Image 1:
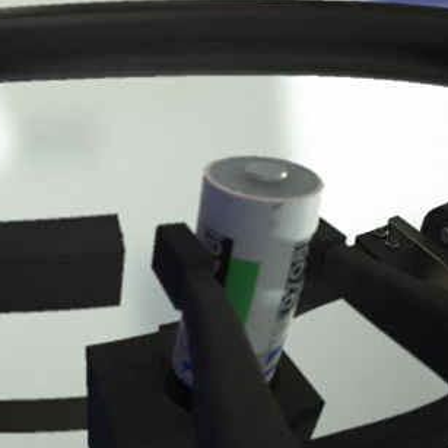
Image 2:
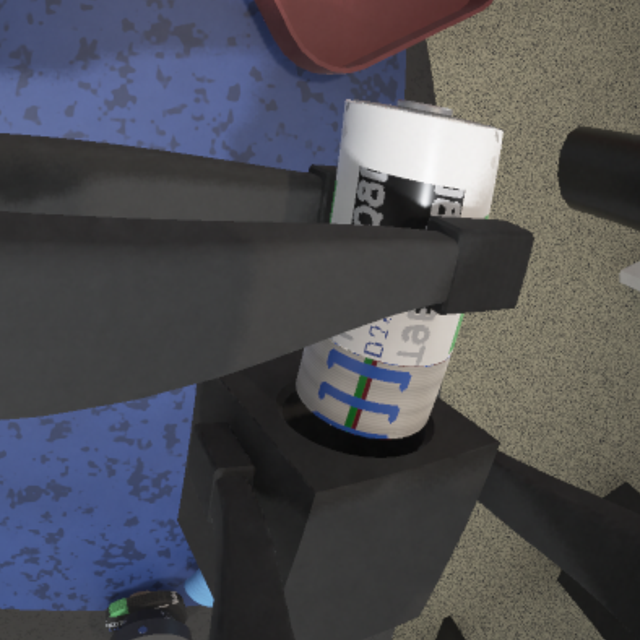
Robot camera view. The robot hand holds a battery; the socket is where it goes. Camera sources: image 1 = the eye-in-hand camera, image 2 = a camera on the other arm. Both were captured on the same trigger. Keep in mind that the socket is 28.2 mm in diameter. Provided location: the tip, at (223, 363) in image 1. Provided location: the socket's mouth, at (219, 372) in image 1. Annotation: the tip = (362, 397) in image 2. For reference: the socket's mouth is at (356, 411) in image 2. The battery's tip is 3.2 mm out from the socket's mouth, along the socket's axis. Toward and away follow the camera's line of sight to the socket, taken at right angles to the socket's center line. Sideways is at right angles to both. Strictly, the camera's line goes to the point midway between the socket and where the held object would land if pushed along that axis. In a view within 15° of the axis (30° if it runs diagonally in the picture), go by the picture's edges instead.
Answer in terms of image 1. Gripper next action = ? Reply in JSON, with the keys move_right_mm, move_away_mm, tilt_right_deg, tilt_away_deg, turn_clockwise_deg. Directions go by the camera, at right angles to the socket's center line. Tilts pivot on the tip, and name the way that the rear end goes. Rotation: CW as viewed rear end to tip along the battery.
{"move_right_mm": -0.5, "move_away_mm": -0.4, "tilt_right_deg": -5, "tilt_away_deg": -3, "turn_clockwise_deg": 0}
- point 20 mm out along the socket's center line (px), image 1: (229, 312)
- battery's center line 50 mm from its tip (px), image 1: (264, 174)
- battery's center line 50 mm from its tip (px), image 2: (424, 112)
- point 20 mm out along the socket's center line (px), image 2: (378, 307)
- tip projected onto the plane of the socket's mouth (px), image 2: (358, 412)
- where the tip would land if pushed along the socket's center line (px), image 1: (221, 371)
